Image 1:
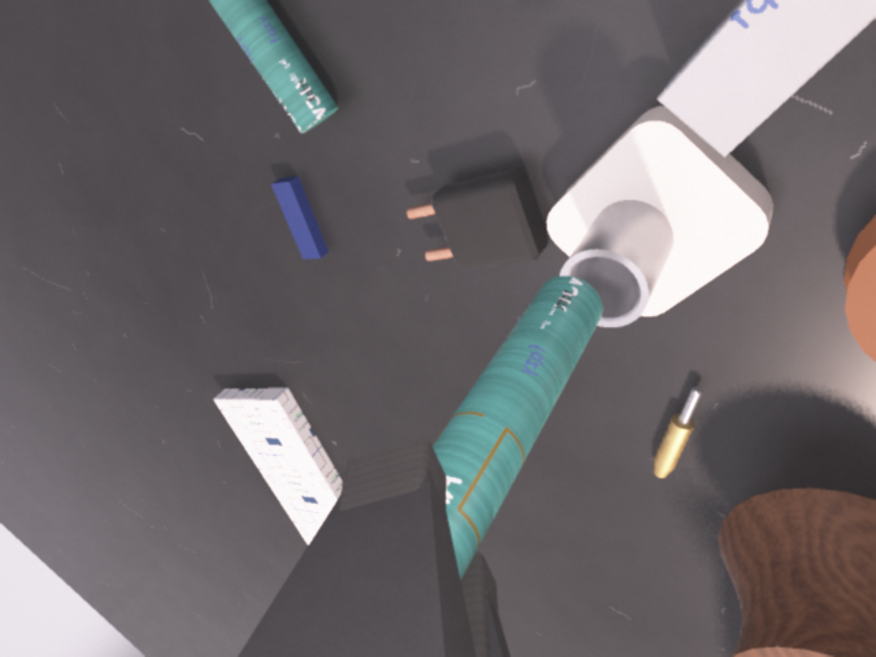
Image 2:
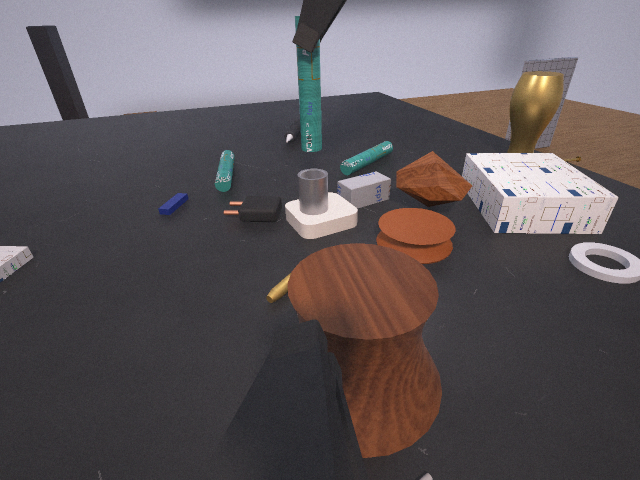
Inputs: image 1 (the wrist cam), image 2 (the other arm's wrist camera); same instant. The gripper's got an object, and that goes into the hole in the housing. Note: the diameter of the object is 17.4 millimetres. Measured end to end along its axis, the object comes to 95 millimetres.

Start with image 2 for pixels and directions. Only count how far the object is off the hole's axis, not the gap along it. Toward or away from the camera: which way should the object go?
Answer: Toward the camera
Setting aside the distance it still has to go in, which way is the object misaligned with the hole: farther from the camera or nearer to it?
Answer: Farther
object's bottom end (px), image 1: (570, 304)
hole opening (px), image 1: (602, 289)
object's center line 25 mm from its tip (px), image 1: (535, 360)
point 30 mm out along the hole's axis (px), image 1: (568, 349)
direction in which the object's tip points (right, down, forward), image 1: [0.46, -0.55, 0.69]
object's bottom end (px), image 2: (311, 148)
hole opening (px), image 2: (312, 174)
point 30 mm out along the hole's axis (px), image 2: (311, 139)
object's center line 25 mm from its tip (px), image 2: (310, 118)
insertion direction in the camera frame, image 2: [0.03, 0.84, 0.54]
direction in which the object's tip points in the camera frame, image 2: [0.03, 0.84, 0.54]
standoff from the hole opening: 20 mm
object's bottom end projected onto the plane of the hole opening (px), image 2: (312, 170)
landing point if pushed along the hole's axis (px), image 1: (592, 267)
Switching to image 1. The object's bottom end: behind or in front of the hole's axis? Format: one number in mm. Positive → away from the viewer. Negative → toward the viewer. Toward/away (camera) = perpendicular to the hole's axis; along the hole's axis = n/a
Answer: -5
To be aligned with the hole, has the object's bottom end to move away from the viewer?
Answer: yes
